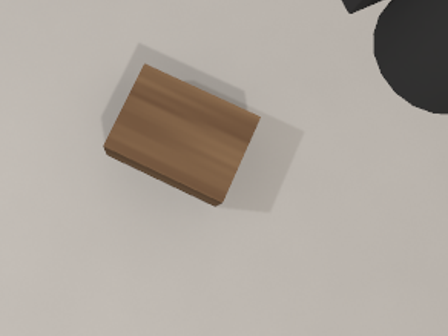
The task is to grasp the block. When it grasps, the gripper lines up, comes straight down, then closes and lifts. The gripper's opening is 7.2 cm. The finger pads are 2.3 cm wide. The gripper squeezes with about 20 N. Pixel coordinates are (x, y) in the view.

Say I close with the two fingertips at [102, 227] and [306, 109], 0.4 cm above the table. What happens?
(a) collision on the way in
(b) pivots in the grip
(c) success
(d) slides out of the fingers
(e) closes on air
c
